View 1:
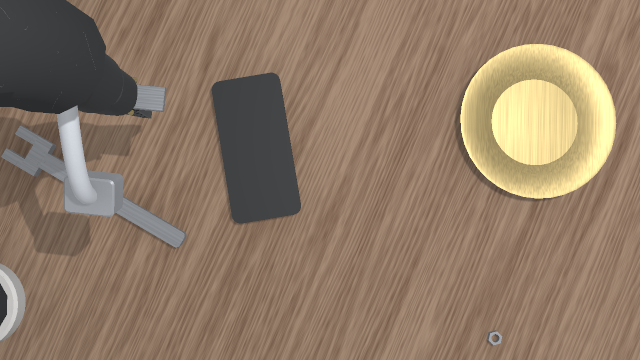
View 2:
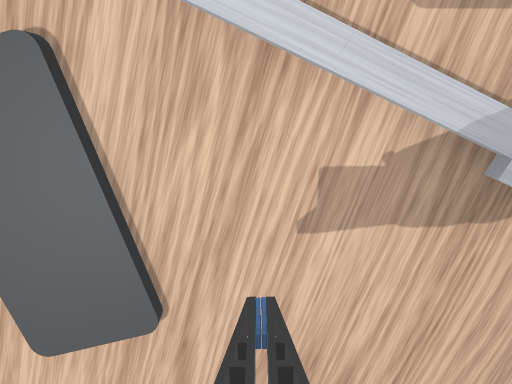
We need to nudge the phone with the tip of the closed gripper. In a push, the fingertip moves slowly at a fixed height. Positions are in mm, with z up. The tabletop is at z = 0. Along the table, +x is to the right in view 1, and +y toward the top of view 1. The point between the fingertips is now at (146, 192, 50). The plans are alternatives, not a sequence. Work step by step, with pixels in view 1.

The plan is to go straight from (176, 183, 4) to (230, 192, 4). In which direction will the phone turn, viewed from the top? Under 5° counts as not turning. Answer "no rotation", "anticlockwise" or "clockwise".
Center of mass: (256, 148)
Path: (186, 130) to (237, 121)
Looking along the push, its line passes 31 mm left of the center of mass.
Pushing on the left turns it clockwise.
Answer: clockwise

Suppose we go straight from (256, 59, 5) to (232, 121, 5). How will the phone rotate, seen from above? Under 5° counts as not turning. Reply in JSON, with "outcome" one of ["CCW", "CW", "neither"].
Center of mass: (256, 148)
Path: (262, 248) to (239, 189)
Looking along the push, its line passes 32 mm left of the center of mass.
Pushing on the left turns it clockwise.
Answer: {"outcome": "CW"}

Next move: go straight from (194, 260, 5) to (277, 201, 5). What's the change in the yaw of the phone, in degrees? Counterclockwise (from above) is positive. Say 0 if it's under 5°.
Center of mass: (256, 148)
Path: (204, 58) to (282, 113)
Looking along the push, its line passes 45 mm left of the center of mass.
Pushing on the left turns it clockwise.
Answer: -27

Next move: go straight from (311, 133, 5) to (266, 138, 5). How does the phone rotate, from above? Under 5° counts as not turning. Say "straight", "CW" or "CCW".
Center of mass: (256, 148)
Path: (315, 178) to (272, 173)
Looking along the push, its line passes 24 mm left of the center of mass.
Pushing on the left turns it clockwise.
Answer: CW
